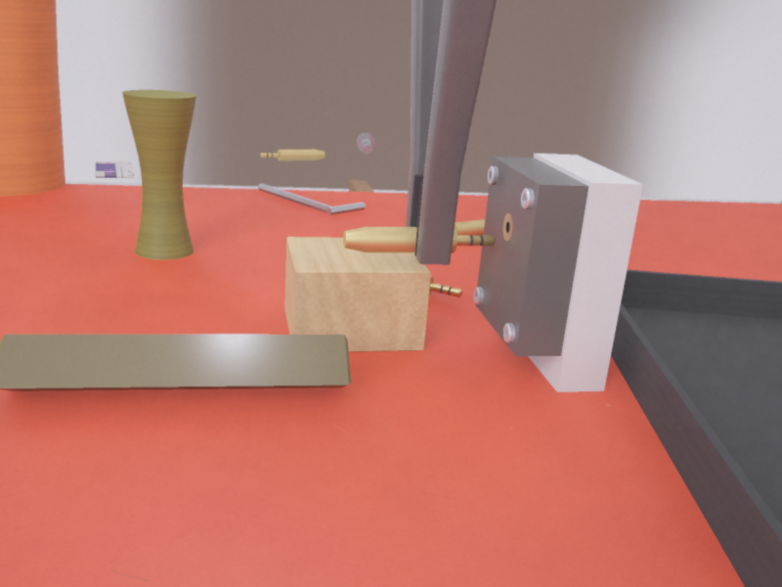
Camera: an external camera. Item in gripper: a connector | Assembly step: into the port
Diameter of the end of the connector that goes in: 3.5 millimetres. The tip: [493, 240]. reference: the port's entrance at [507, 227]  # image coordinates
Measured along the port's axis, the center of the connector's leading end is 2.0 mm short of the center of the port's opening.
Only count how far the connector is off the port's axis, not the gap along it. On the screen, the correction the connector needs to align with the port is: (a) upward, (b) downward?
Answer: (a) upward
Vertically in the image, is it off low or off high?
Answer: Low
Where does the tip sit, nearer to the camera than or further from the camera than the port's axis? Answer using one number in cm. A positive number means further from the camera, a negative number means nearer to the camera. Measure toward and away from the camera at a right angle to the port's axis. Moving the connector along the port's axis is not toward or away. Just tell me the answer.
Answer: +0.7
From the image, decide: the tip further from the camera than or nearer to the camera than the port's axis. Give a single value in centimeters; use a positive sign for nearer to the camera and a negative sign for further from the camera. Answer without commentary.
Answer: -0.7
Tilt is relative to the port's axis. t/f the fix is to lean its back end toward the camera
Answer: false
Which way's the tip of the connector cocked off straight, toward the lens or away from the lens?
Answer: Away
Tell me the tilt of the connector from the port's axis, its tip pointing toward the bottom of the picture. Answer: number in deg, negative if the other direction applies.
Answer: -1
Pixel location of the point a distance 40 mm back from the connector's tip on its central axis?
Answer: [374, 239]
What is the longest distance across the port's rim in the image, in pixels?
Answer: 12 px
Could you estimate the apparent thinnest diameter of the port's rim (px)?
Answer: 4 px
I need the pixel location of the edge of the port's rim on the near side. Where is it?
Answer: [509, 227]
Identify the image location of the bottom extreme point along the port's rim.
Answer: [507, 233]
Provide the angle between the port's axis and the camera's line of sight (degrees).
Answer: 70 deg
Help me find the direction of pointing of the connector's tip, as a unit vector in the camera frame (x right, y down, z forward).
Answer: [0.97, -0.01, 0.24]
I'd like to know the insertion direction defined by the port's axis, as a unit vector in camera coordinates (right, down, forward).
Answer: [0.98, 0.00, 0.20]
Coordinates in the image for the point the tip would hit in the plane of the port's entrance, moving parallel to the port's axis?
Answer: [499, 240]
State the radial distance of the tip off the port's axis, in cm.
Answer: 0.9 cm
